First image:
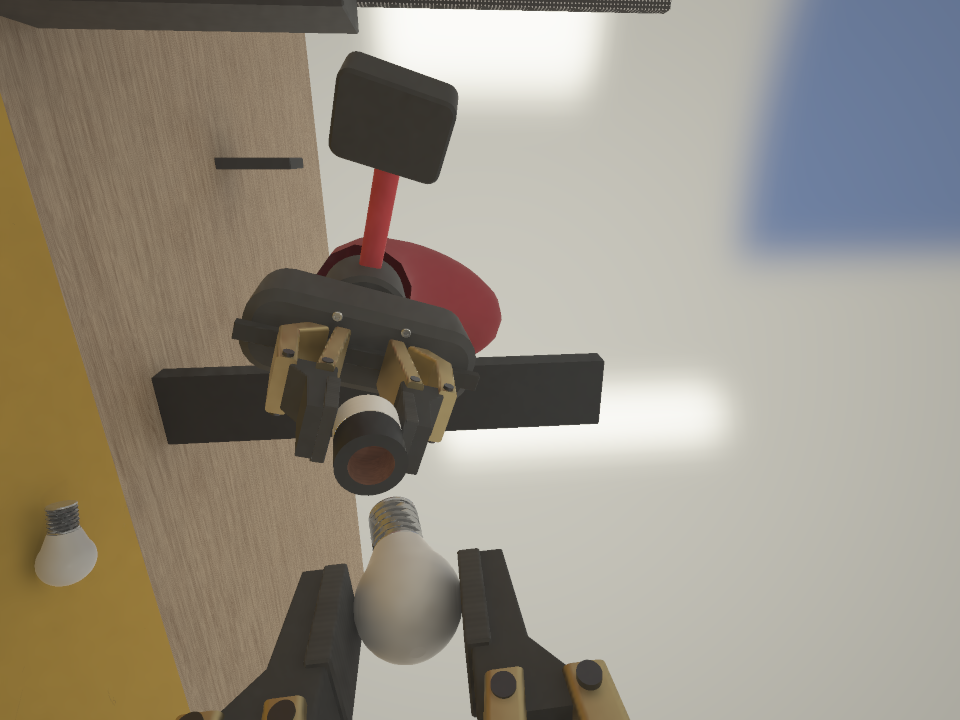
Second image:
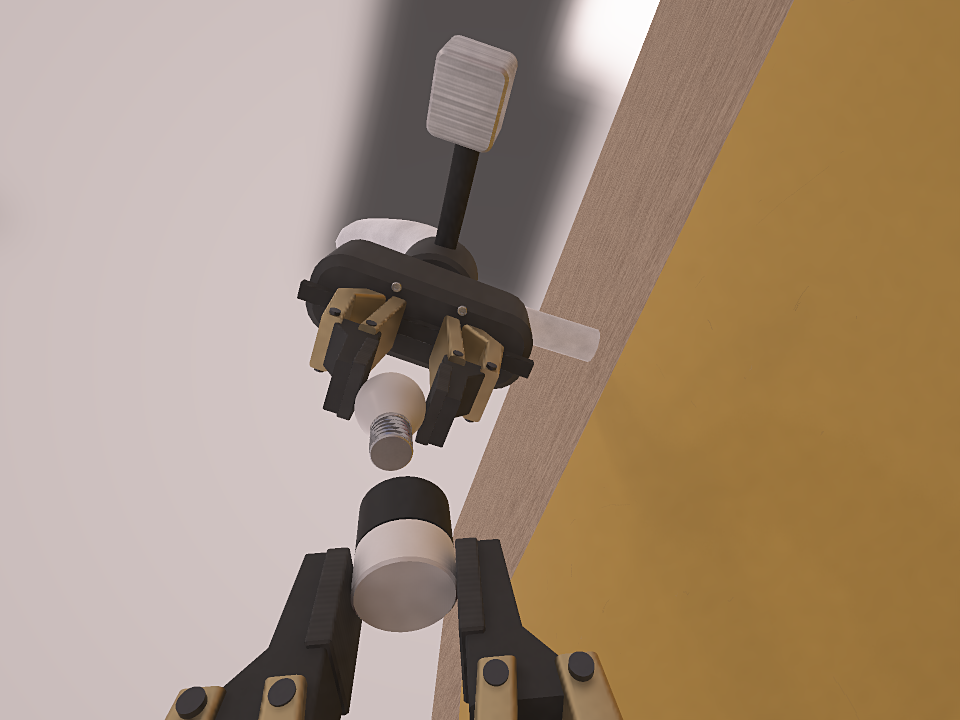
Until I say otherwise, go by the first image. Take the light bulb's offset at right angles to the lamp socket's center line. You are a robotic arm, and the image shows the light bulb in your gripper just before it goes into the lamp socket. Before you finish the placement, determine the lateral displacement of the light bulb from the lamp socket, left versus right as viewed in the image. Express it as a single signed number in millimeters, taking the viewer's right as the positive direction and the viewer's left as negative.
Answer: +4.2 mm

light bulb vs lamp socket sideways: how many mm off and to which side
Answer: 4.2 mm, right

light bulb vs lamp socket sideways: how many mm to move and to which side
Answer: 4.2 mm, left

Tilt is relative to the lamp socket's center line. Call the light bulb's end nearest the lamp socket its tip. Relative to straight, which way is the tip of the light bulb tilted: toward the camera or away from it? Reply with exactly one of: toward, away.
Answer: toward
